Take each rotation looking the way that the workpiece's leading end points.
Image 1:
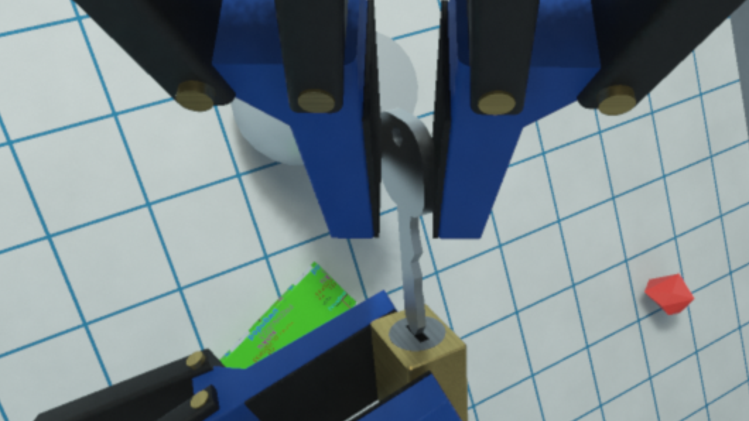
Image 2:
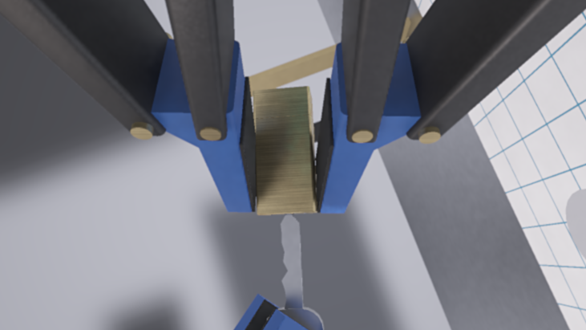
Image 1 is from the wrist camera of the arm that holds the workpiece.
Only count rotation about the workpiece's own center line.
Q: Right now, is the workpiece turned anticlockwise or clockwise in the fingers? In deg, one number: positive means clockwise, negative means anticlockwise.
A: -28

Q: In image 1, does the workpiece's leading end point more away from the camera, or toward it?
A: away
